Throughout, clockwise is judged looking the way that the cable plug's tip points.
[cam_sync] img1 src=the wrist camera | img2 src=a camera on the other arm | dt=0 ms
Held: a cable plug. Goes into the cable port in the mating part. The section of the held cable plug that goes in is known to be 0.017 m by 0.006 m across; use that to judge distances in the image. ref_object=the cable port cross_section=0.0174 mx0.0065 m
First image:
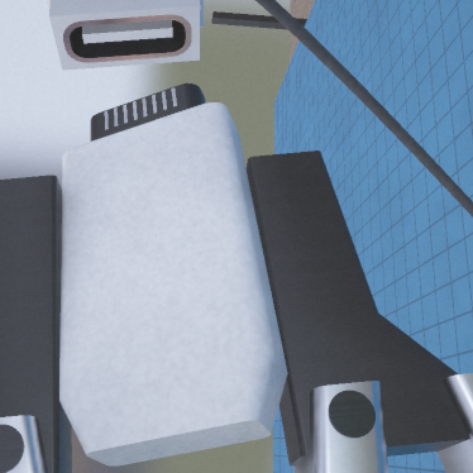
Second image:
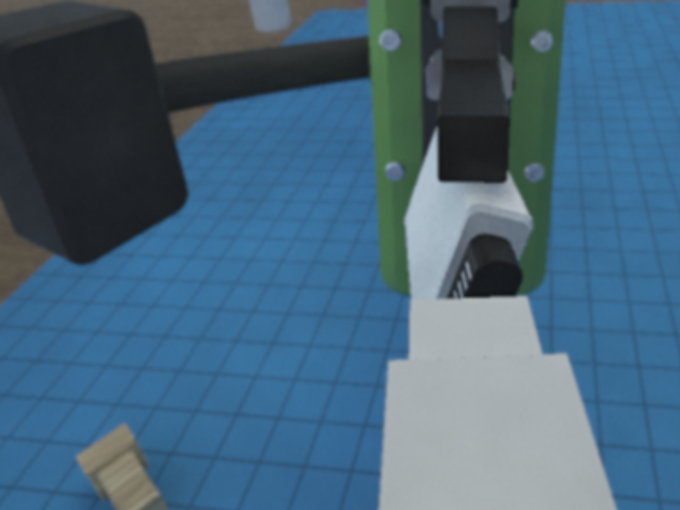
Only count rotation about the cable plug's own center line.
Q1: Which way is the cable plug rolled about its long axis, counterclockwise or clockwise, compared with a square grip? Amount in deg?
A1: counterclockwise, 19°
